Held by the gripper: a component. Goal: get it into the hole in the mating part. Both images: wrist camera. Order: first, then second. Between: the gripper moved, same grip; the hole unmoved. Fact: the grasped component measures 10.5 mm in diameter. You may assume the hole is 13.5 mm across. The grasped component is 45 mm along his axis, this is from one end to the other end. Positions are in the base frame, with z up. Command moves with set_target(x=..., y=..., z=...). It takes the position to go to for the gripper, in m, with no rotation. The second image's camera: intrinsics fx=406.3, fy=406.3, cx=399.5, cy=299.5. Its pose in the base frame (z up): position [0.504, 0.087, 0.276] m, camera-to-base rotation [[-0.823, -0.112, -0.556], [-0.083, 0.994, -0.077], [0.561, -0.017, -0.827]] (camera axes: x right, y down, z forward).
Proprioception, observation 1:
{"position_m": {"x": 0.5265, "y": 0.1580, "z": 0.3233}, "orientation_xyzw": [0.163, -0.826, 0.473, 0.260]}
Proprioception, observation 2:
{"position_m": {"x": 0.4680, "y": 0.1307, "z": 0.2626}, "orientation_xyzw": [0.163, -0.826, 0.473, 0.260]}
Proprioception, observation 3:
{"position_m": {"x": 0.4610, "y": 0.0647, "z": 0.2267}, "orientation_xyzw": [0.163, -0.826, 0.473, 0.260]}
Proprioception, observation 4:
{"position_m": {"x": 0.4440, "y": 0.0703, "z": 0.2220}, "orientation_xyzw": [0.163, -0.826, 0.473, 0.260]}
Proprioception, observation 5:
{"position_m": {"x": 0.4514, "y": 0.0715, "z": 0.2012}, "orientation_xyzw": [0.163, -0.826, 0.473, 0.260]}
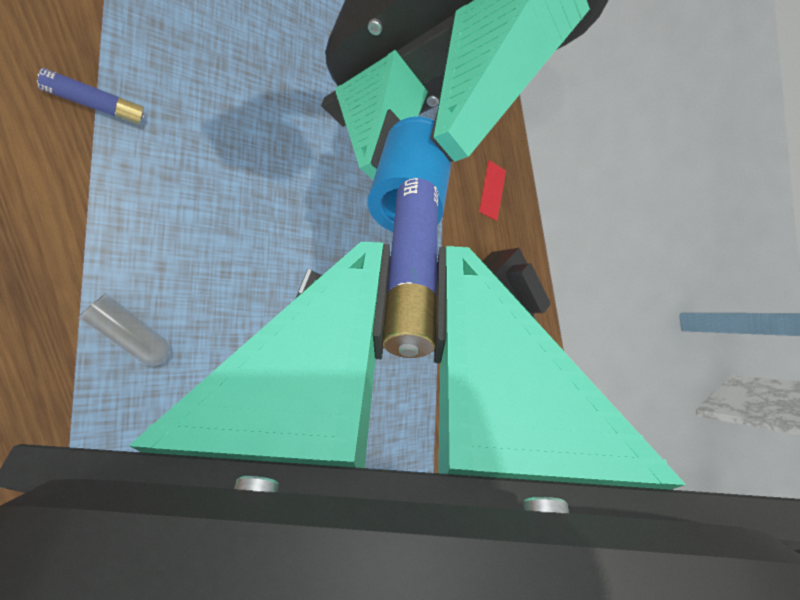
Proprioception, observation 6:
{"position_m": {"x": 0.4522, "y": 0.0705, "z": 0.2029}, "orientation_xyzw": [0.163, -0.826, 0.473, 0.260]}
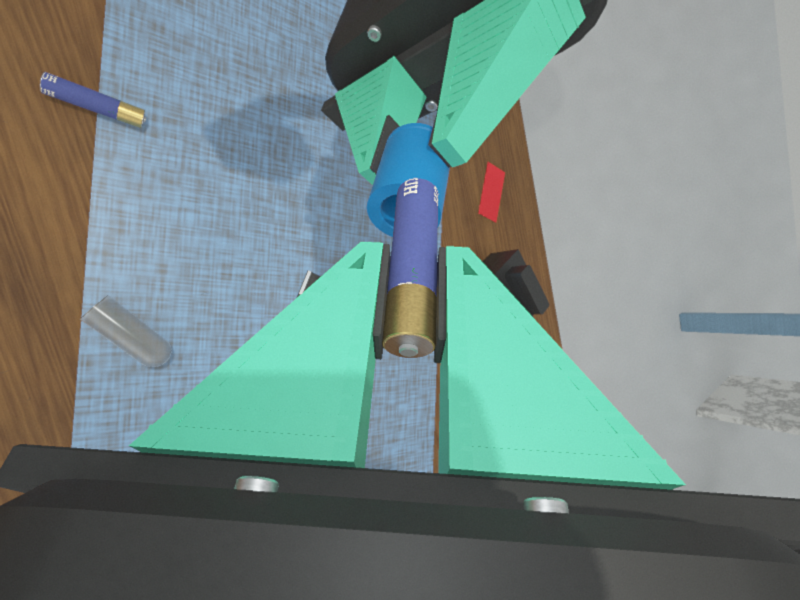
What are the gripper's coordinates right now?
{"x": 0.4522, "y": 0.0705, "z": 0.2029}
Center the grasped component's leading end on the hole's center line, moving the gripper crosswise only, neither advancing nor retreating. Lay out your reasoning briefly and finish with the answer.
Now at {"x": 0.4522, "y": 0.0705, "z": 0.2029}
Move by {"x": -0.0023, "y": 0.0048, "z": -0.0097}
x: 0.4522 - 0.0023 = 0.4499
y: 0.0705 + 0.0048 = 0.0753
z: 0.2029 - 0.0097 = 0.1932
Answer: set_target(x=0.4499, y=0.0753, z=0.1932)
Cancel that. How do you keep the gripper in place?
set_target(x=0.4522, y=0.0705, z=0.2029)
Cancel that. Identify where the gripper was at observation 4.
{"x": 0.4440, "y": 0.0703, "z": 0.2220}
